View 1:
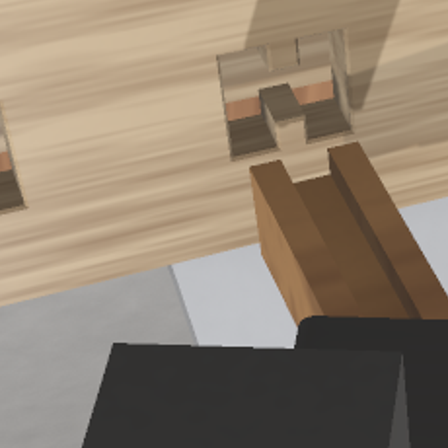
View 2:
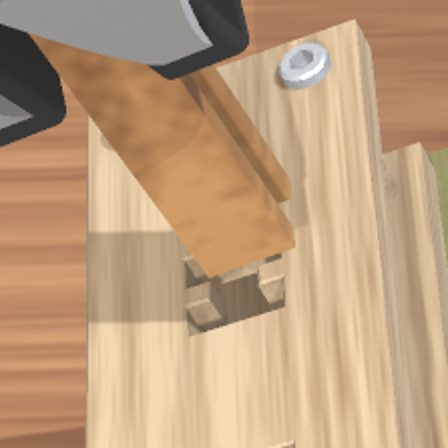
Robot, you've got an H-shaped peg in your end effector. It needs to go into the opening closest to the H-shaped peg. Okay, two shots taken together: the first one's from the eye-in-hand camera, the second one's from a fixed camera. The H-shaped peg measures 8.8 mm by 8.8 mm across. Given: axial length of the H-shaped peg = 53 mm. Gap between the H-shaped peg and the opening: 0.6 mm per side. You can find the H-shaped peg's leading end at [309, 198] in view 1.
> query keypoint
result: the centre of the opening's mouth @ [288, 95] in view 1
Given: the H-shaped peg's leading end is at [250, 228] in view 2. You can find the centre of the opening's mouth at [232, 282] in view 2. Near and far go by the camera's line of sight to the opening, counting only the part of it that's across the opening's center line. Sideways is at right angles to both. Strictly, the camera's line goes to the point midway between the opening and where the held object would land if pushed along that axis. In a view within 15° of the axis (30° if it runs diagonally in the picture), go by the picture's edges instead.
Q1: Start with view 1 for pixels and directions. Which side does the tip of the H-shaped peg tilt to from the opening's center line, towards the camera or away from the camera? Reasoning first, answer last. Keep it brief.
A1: Tip at [309, 198]
10 mm back along its center line: [349, 274]
If it were straight, that would be at [349, 278]
The difference has a component of 3.5 px towards the camera
At about 9.43 px/mm, that's 3.5 / 9.43 = 0.4 mm
Its back end leans asin(0.4 / 10) = 2° that way, so its tip points away from the camera
Answer: Away
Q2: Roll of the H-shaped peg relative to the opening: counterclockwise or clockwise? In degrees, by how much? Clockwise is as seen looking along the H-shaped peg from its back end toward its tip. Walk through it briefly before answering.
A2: Across its tip, its midline runs from [255, 211] to [362, 185]
Matched to the opening, that would run from [255, 211] to [362, 185]
So it's rolled about 0°
Answer: 0 deg
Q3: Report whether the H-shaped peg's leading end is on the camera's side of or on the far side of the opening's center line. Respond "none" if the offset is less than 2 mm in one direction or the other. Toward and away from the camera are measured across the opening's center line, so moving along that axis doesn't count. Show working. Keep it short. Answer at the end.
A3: View 1: tip at [309, 198], opening at [288, 95]
View 2: tip at [250, 228], opening at [232, 282]
Let g be the gap along the axis, d the offset away from view 1's camera, and s the offset to the right in view 1
s ≈ -2.3 mm
In view 1 it looks 7.8 mm out along the axis: 0.63 g + 0.78 d + 0.01 s = 7.8
In view 2 it looks 4.1 mm across the axis (right is positive): 1.0 d + 0.09 s = 4.1
Solving: g = 7.1 mm, d = 4.3 mm
Answer: Far side
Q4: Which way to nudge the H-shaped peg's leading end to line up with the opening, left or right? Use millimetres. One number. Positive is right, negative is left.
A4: 2.3
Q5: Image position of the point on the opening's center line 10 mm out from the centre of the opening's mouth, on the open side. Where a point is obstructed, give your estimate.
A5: [327, 170]
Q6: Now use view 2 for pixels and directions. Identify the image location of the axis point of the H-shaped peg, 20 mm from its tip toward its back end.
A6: [152, 89]
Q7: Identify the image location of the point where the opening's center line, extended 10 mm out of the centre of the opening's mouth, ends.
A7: [190, 217]
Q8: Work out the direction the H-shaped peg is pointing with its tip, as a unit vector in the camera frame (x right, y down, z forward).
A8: [0.46, 0.56, 0.69]
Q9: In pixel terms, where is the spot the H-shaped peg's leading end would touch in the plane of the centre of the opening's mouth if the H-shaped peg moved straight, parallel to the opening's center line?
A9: [279, 274]
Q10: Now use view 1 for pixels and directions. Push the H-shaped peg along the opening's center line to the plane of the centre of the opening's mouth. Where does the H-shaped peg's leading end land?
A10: [282, 145]
